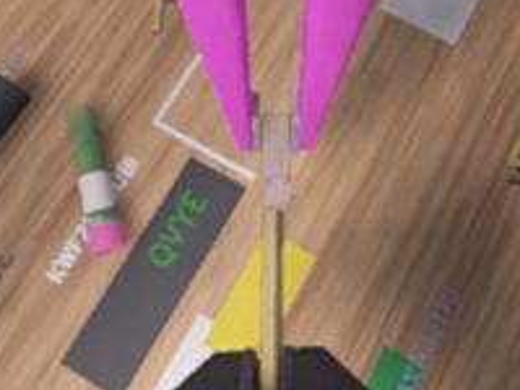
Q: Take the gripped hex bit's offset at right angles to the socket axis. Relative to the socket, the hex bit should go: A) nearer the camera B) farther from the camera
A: B

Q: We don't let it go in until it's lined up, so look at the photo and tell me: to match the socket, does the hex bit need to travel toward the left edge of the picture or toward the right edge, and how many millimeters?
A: Toward the right edge, 1.0 mm

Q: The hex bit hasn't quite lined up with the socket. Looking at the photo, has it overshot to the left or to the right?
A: It has overshot to the left.

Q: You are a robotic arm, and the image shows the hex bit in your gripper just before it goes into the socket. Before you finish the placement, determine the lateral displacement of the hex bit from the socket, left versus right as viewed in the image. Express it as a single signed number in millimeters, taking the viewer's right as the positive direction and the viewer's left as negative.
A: -1.0 mm

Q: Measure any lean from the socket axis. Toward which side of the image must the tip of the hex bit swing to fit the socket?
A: Left
